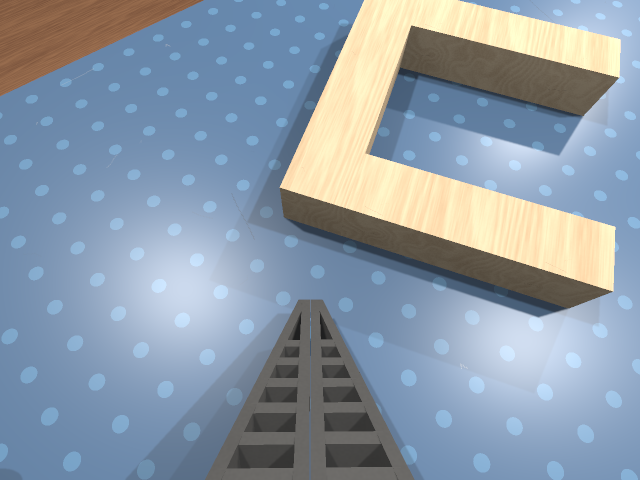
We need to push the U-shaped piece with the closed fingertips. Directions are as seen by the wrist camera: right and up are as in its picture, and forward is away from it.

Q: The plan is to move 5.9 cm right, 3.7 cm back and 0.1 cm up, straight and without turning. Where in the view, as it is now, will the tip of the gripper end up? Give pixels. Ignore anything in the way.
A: (544, 332)

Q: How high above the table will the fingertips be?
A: 4.5 cm

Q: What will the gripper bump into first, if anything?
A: Nothing
